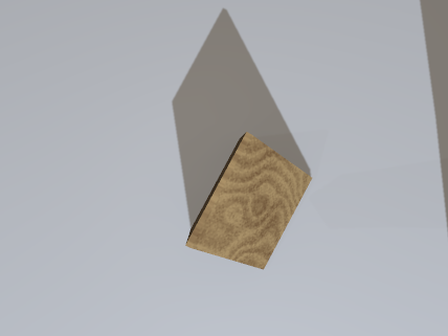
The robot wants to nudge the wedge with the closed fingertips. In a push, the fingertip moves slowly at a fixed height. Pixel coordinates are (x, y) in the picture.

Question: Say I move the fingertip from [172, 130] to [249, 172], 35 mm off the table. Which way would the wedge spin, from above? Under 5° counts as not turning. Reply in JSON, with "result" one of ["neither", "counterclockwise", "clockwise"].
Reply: {"result": "clockwise"}
